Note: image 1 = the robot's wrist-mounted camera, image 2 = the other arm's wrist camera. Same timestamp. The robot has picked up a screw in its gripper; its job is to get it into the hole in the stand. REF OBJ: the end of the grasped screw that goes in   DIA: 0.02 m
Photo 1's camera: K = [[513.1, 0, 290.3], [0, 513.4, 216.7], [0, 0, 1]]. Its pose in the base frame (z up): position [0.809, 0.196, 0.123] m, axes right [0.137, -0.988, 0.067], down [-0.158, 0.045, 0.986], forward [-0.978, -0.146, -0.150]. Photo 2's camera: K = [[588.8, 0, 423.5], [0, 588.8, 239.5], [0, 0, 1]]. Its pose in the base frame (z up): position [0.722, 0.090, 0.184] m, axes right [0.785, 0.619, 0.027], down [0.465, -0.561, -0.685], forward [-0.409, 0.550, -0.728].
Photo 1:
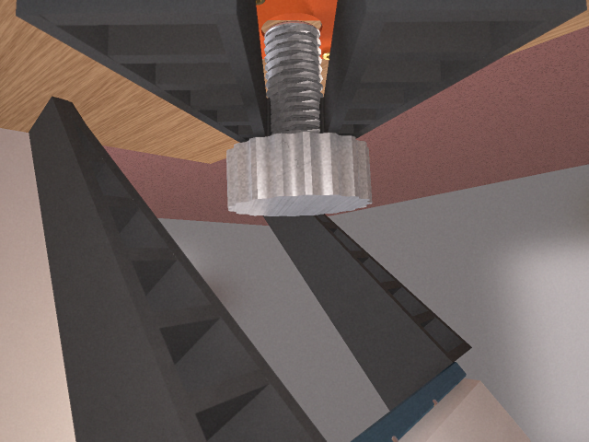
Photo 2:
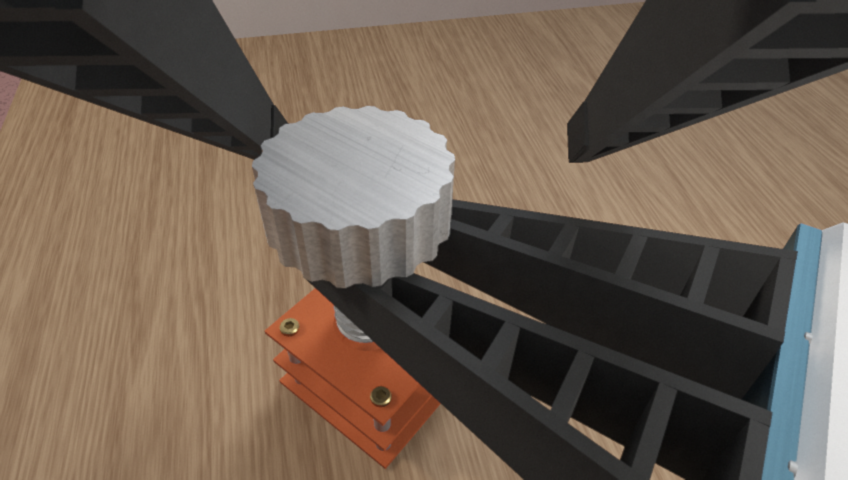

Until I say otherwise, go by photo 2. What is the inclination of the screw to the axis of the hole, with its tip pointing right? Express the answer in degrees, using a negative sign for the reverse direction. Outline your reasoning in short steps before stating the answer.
Tip at (367, 318)
50 mm back along its center line: (357, 196)
If it were straight, that would be at (358, 200)
The difference has a component of 1.0 px left
At about 4.01 px/mm, that's 1.0 / 4.01 = 0.2 mm
Its back end leans asin(0.2 / 50) = 0° that way
Answer: 0
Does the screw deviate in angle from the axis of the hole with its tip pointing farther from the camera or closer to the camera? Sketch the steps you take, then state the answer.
Tip at (367, 318)
50 mm back along its center line: (357, 196)
If it were straight, that would be at (358, 200)
The difference has a component of 4.8 px farther from the camera
At about 2.71 px/mm, that's 4.8 / 2.71 = 1.8 mm
Its back end leans asin(1.8 / 50) = 2° that way, so its tip points closer to the camera
Answer: Closer
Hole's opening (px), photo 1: (291, 29)
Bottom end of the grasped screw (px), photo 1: (291, 33)
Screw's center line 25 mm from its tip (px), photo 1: (295, 102)
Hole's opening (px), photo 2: (368, 321)
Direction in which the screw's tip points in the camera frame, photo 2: [-0.02, 0.71, 0.70]
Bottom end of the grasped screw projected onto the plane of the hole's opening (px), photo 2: (367, 321)
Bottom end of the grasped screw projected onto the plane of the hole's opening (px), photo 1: (291, 29)
